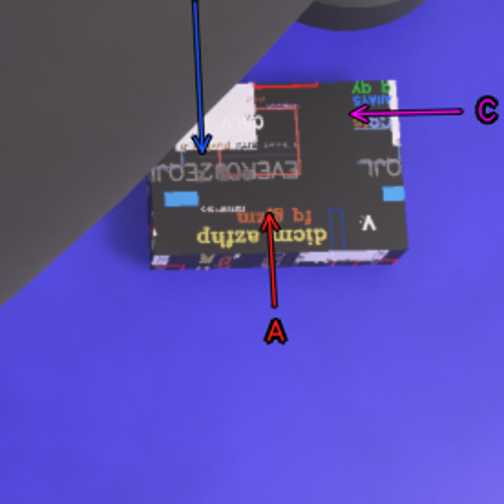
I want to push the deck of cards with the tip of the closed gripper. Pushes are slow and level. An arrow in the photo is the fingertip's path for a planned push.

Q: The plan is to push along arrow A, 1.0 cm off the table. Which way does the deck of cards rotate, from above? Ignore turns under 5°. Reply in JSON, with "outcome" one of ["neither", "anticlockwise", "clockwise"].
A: {"outcome": "neither"}
